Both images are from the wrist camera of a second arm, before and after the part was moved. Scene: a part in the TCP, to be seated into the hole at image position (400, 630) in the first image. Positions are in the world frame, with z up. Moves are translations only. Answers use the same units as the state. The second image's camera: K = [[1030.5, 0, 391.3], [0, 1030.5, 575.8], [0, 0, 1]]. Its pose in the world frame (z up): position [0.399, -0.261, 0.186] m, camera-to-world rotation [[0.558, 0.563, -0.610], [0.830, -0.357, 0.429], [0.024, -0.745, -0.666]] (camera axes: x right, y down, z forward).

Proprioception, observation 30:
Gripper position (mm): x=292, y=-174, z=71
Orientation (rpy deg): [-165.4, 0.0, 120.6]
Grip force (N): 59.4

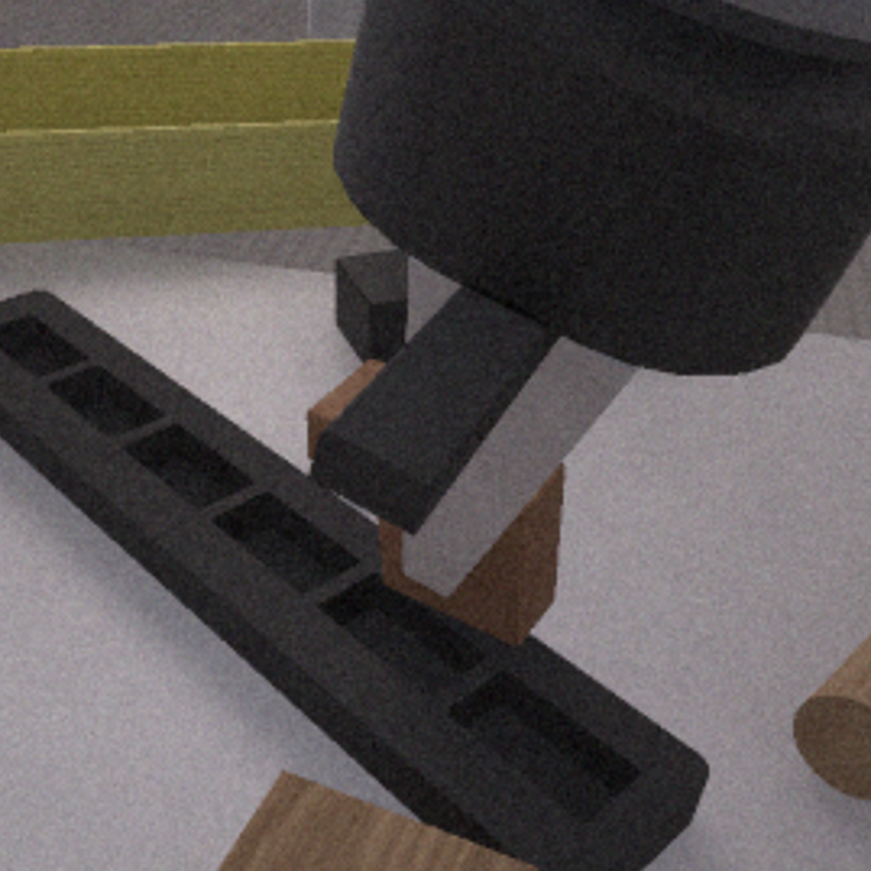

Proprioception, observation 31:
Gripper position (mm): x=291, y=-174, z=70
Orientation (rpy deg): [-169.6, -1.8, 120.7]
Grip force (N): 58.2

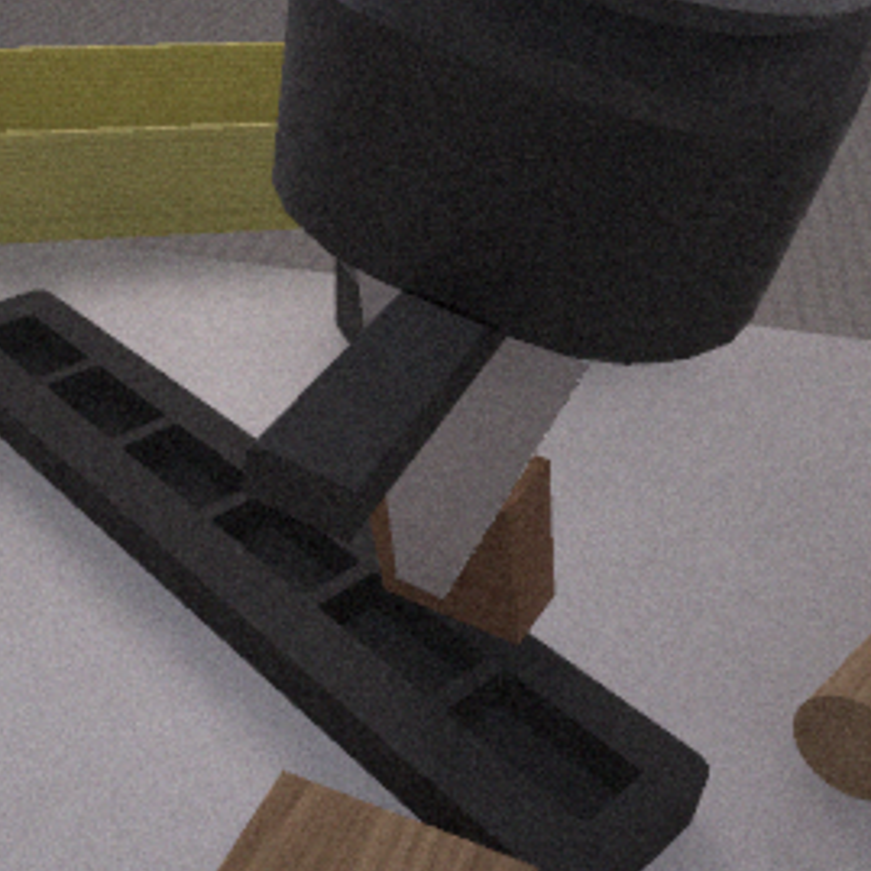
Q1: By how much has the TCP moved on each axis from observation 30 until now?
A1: x=-1, y=0, z=-1
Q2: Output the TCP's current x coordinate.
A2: 291
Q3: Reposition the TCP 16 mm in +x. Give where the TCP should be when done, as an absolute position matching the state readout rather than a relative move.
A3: x=307, y=-174, z=70
